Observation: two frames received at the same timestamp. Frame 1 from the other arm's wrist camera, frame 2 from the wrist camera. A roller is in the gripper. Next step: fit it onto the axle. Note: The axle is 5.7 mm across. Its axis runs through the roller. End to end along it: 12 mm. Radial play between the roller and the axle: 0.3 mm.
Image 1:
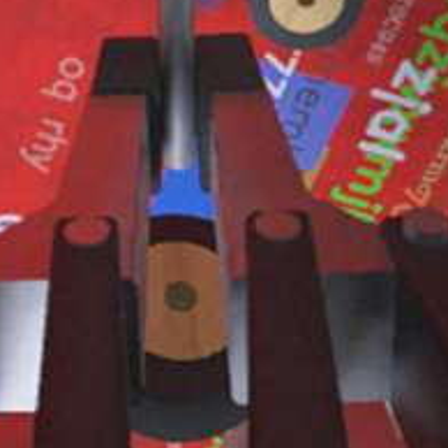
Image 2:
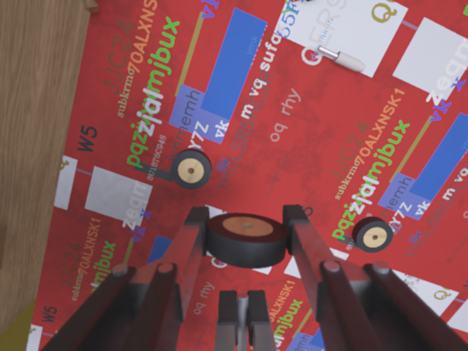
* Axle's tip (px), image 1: (179, 160)
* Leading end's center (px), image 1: (180, 296)
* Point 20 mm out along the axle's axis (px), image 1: (180, 244)
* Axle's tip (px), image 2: (243, 295)
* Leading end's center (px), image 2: (245, 248)
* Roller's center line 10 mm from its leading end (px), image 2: (247, 229)
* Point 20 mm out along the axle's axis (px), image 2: (243, 262)
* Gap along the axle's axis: 30 mm
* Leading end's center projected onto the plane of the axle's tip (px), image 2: (244, 300)
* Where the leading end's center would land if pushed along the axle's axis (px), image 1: (177, 174)
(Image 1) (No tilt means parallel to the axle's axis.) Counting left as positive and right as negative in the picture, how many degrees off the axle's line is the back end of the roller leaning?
5°
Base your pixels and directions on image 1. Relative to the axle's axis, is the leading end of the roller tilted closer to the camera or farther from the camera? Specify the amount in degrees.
Closer, 4 degrees
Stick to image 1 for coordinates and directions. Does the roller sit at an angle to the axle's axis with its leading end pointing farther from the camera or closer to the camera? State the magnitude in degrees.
Closer, 4 degrees
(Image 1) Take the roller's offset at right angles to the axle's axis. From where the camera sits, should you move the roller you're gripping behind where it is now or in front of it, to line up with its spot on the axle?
Behind
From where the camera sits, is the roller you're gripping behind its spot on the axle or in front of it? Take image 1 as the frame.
In front
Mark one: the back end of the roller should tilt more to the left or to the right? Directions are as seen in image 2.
left
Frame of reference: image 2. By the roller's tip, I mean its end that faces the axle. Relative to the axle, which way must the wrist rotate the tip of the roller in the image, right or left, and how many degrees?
Right, 5 degrees
